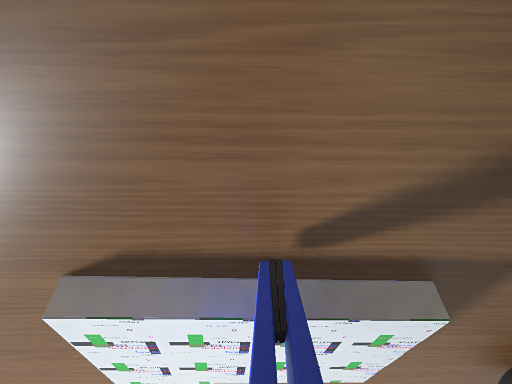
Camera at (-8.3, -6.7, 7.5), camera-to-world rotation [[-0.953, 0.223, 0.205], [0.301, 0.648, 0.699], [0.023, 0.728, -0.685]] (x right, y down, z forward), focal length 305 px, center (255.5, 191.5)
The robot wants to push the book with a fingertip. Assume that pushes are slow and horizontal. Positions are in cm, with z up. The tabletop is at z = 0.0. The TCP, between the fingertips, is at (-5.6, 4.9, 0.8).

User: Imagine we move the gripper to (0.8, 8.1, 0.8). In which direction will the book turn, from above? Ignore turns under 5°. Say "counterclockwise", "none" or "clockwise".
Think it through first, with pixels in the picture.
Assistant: The push goes from (274, 266) to (177, 313).
In the picture, it goes mostly left.
The center of mass is at (247, 341).
The push's line passes above the center of mass.
Pushing left, above the center of mass, turns it counterclockwise.
Answer: counterclockwise

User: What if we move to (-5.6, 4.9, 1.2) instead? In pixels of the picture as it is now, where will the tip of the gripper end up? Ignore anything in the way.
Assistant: (275, 274)
